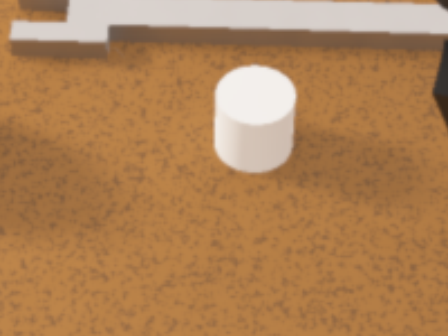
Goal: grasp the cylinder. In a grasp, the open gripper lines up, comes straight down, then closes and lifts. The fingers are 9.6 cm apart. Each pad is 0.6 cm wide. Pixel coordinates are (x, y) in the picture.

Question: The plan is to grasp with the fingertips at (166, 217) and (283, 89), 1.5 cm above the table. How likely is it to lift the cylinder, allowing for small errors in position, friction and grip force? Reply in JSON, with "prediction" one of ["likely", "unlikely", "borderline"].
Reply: {"prediction": "likely"}
